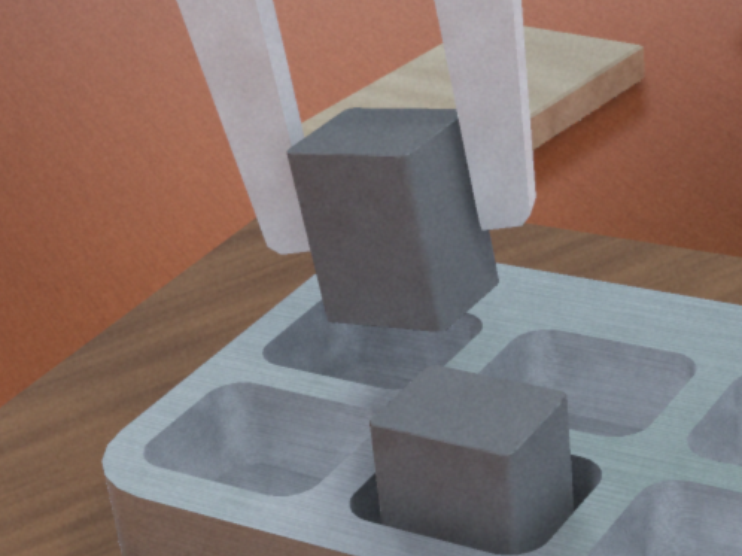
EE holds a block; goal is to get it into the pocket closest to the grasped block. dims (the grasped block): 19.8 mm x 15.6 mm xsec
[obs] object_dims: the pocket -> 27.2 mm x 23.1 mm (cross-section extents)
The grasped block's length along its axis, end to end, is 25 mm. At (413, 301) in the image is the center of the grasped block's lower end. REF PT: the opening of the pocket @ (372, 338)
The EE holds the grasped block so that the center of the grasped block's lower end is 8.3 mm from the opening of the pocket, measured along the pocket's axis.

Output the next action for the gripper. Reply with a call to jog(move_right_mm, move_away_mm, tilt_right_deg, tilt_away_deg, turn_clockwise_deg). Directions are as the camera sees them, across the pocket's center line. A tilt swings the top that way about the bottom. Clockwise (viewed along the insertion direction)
jog(-6.2, 6.2, 6, -4, -1)
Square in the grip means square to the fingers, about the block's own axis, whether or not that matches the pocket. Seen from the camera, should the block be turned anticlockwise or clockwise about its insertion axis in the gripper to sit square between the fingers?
Anticlockwise
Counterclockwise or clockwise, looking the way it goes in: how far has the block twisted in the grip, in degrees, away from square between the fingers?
clockwise, 22 degrees
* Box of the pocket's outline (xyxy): [262, 292, 482, 388]
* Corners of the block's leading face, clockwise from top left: (323, 322), (384, 272), (503, 281), (444, 333)
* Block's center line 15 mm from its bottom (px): (391, 201)
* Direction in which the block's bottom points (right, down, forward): [0.22, 0.86, 0.46]
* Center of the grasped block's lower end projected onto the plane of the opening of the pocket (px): (418, 354)
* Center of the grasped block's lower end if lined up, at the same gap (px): (366, 286)
